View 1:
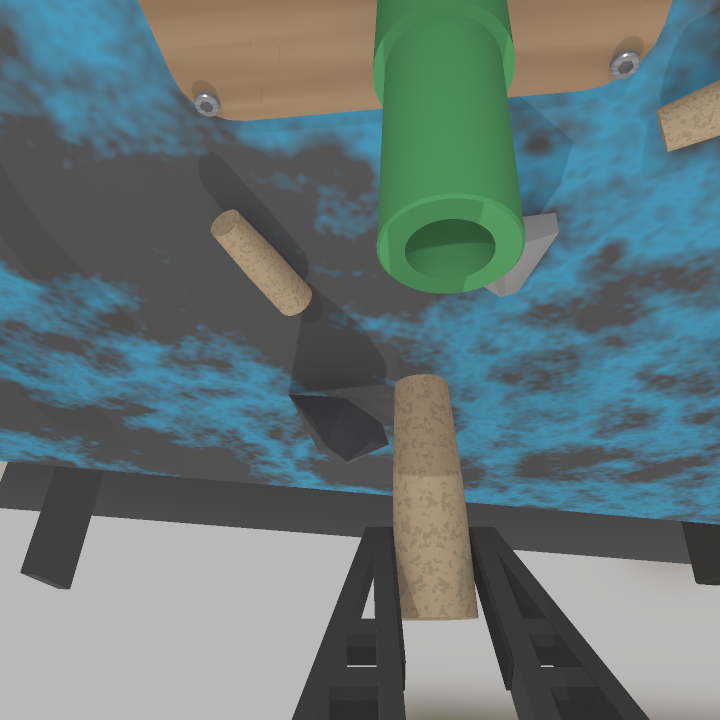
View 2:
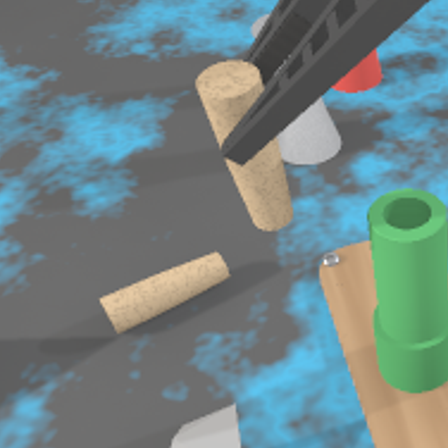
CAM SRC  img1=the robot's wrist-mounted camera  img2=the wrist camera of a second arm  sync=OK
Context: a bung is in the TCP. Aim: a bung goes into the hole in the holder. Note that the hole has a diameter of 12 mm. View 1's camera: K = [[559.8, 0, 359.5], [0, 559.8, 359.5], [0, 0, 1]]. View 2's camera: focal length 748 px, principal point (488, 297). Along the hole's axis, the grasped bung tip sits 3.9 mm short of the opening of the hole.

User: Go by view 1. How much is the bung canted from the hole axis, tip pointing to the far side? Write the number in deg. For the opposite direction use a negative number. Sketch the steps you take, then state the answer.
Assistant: Tip at (421, 385)
30 mm back along its center line: (432, 563)
If it were straight, that would be at (421, 561)
The difference has a component of 2.3 px to the far side
At about 1.28 px/mm, that's 2.3 / 1.28 = 1.8 mm
Its back end leans asin(1.8 / 30) = 3° that way, so its tip points to the near side
Answer: -3
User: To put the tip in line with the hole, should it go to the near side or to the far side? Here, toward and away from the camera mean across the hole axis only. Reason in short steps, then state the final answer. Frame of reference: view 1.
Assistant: View 1: tip at (421, 385), hole at (449, 251)
View 2: tip at (273, 216), hole at (407, 213)
Let g be the gap along the axis, d the offset away from view 1's camera, and s the offset to the right in view 1
s ≈ -4.7 mm
In view 1 it looks 23.1 mm out along the axis: 0.75 g + 0.66 d + 0.03 s = 23.1
In view 2 it looks -31.2 mm across the axis (right is positive): -0.97 d + 0.24 s = -31.2
Solving: g = 3.7 mm, d = 31.0 mm
Answer: near side
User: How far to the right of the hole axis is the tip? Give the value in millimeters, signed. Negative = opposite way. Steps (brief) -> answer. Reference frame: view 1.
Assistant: Tip at (421, 385), hole at (449, 251)
Gap along the axis ≈ 3.9 mm
Pushed straight in, it lands at (421, 366)
Its miss has a component of 30.1 px left
Scale that way ≈ 6.41 px/mm
Offset = 30.1 / 6.41 = 4.7 mm
Answer: -4.7
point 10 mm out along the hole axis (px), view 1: (452, 312)
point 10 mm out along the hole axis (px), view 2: (405, 180)
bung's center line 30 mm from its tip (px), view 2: (238, 111)
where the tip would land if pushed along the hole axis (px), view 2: (276, 228)
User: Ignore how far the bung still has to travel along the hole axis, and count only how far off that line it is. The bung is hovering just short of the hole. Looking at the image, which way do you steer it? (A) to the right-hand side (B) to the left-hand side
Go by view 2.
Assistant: A
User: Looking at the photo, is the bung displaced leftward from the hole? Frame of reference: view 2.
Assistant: Yes
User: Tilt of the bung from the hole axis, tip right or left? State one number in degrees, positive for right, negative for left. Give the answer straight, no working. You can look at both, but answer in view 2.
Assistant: 3
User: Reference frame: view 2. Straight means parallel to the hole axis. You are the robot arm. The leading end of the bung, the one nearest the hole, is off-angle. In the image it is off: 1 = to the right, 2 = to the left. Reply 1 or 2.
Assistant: 1
